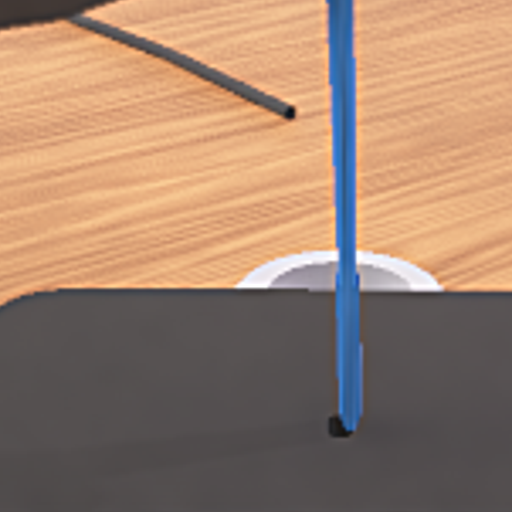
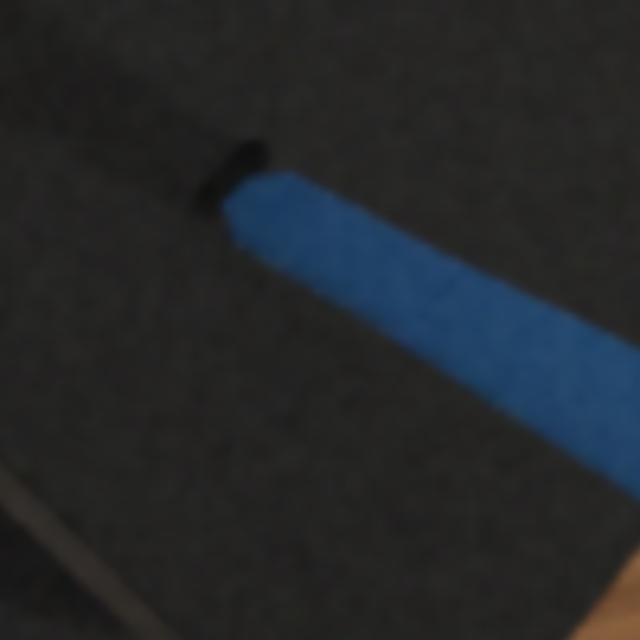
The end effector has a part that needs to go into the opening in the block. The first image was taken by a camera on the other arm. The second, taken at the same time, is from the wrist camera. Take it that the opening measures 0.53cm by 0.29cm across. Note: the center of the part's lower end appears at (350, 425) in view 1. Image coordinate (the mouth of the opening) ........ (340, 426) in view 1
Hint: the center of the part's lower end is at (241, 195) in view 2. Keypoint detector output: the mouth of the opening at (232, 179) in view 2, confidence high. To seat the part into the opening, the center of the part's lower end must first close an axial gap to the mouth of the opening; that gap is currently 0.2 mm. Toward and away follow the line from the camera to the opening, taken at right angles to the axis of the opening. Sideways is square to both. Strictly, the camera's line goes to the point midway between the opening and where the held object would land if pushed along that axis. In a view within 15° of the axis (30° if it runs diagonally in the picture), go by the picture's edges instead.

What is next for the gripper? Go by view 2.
Shift the part 1 mm closer to the camera. Then push it straight in.
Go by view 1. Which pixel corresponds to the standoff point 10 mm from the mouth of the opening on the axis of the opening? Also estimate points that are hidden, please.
(341, 348)
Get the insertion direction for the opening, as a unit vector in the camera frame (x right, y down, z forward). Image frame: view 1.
[-0.02, 0.90, 0.44]
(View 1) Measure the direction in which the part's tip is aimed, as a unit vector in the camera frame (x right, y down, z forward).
[0.01, 0.90, 0.44]
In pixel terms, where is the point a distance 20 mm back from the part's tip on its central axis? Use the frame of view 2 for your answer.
(465, 321)
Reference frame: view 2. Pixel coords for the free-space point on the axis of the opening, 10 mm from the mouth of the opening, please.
(342, 243)
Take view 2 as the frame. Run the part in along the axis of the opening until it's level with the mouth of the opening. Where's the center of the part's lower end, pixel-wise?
(239, 194)
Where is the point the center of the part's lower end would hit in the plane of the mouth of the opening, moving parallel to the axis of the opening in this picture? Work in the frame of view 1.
(350, 426)
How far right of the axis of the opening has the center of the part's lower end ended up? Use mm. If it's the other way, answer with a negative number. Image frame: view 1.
1
